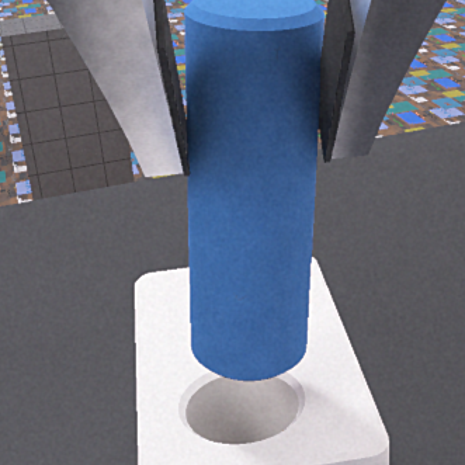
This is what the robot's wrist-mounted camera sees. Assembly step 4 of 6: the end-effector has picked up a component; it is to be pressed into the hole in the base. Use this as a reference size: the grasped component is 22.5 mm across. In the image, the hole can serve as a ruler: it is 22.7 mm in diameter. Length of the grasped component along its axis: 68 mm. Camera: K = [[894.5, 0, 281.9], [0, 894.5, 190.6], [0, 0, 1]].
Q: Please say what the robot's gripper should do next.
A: Tilt the component's top 5° to the left and 2° further from the camera, pivoting on its tip. Shift the component 2.4 mm to the left. Then push it straight in.
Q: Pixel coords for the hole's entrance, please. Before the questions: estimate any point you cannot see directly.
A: (241, 401)
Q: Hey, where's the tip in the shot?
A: (248, 349)
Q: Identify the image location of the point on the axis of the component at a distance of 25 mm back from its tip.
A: (250, 236)
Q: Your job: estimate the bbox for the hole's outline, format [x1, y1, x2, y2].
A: [184, 367, 298, 439]
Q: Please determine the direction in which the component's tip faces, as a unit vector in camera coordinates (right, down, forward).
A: [-0.03, 0.90, 0.44]
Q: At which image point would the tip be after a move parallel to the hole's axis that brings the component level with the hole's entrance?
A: (253, 399)
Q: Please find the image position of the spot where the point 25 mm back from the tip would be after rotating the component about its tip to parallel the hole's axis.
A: (237, 234)
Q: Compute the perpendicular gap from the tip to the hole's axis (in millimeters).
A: 2.4
